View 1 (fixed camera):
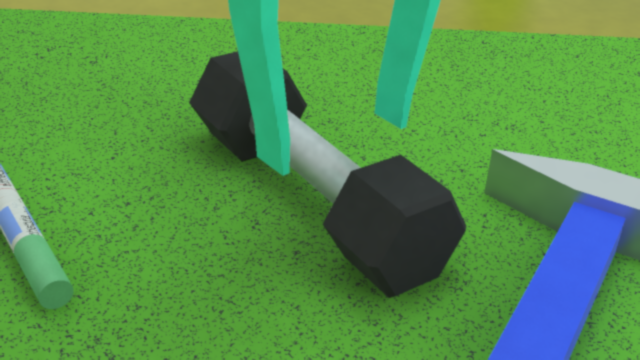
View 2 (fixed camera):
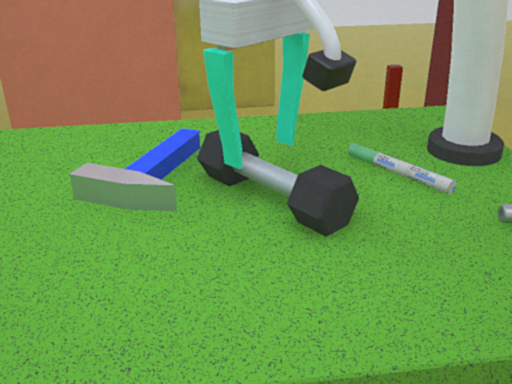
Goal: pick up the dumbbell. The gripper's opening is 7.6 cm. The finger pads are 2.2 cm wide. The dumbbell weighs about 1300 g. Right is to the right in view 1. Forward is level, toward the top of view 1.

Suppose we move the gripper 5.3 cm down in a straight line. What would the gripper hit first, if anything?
The table
